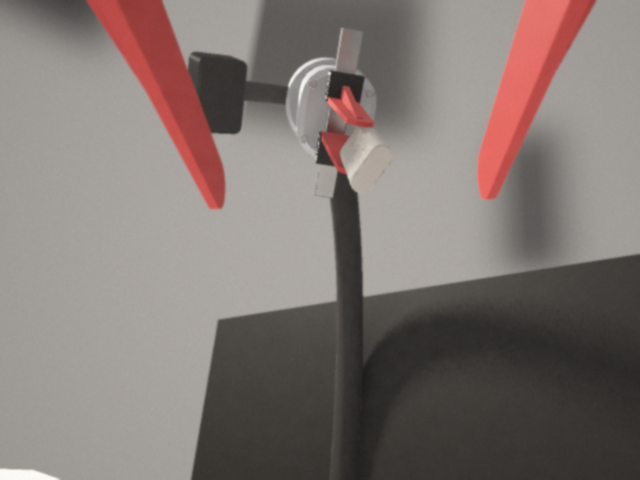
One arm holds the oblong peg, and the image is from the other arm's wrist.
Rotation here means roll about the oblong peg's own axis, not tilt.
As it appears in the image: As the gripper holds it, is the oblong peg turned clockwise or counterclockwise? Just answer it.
Clockwise
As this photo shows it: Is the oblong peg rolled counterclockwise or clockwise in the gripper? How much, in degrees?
26° clockwise
